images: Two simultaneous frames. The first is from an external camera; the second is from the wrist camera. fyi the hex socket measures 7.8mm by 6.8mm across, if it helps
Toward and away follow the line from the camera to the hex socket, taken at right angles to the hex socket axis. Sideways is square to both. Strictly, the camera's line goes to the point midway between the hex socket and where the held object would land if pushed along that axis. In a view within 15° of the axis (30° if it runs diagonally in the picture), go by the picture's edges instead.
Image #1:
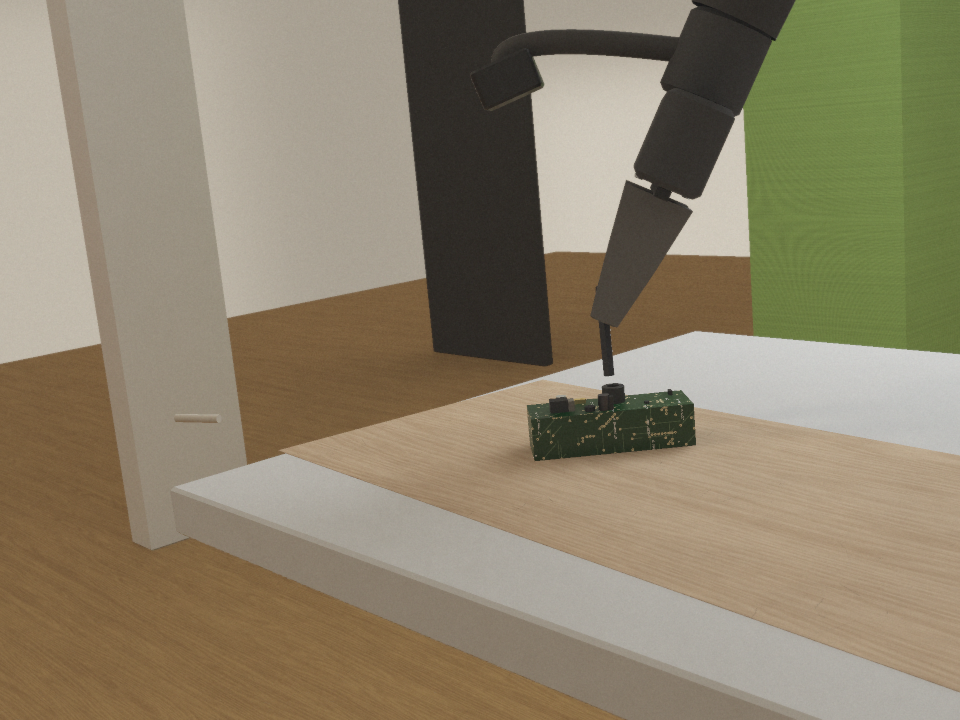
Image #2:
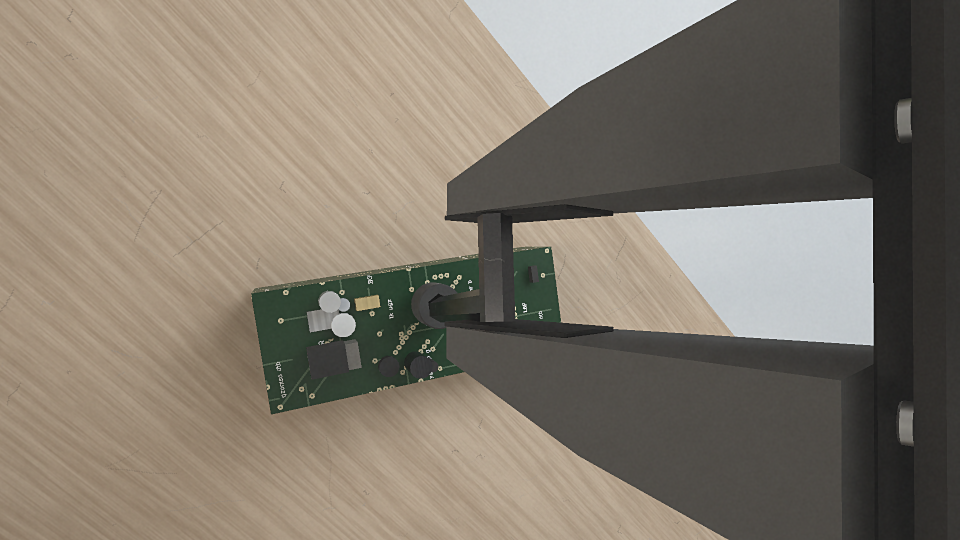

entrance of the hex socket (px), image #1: (612, 385)
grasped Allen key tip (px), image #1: (609, 375)
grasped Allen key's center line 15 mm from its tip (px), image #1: (606, 350)
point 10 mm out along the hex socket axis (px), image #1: (611, 369)
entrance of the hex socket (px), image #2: (440, 306)
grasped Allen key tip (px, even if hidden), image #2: (439, 309)
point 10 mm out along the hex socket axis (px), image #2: (449, 309)
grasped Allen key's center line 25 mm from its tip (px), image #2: (463, 307)
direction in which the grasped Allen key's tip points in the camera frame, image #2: [-0.29, 0.10, 0.95]
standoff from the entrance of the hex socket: 6 mm
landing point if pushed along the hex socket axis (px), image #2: (434, 307)
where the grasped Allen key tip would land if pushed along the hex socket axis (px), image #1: (609, 385)
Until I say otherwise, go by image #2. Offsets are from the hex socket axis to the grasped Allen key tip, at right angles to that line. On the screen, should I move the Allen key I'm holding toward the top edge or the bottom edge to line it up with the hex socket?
top
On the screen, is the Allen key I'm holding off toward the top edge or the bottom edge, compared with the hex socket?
bottom
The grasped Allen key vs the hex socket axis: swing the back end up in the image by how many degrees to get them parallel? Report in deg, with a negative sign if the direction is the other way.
-5.9
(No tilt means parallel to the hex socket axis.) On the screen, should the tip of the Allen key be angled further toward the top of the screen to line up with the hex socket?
Yes
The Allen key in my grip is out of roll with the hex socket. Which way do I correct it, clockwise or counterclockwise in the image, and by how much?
Counterclockwise, by 9.0°.
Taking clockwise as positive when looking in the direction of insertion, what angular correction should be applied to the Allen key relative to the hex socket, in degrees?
-9.0°
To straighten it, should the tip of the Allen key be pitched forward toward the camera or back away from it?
The tip should be pitched forward toward the camera.
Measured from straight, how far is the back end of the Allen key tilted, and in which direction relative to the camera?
3.8°, toward the camera
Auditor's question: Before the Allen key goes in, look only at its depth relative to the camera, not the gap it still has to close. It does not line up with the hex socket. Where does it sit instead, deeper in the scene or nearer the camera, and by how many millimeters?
Nearer the camera, 2 mm
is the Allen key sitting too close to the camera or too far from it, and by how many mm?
too close to the camera, 2 mm
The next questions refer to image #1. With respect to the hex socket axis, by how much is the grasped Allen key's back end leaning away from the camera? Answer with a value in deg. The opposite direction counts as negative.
6.9
